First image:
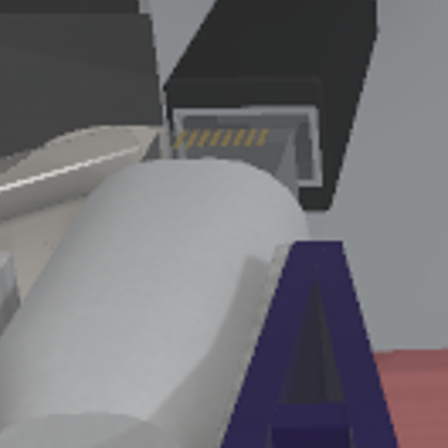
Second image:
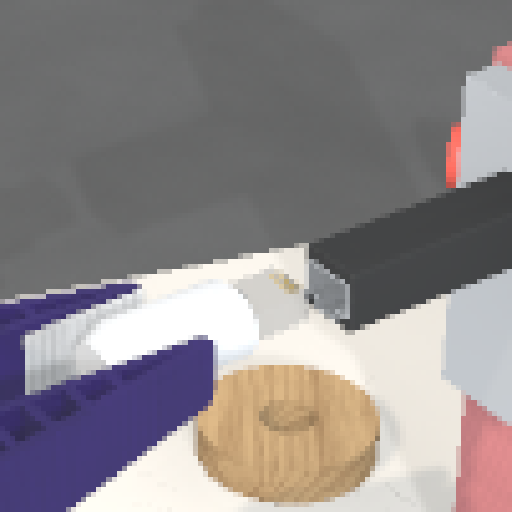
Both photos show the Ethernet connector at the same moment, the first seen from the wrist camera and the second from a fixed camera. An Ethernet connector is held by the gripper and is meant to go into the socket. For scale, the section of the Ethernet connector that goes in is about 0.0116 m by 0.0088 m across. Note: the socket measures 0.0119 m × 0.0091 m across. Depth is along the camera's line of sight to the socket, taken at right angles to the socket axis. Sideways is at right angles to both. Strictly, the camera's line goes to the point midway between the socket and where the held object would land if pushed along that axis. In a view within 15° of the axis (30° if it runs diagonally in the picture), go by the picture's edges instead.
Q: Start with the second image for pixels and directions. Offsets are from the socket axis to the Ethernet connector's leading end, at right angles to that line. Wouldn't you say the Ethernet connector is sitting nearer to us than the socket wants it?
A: Yes
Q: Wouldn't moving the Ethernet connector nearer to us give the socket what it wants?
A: No
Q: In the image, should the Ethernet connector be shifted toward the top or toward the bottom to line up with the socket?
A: Toward the bottom
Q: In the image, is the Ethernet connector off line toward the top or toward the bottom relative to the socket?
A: Toward the top
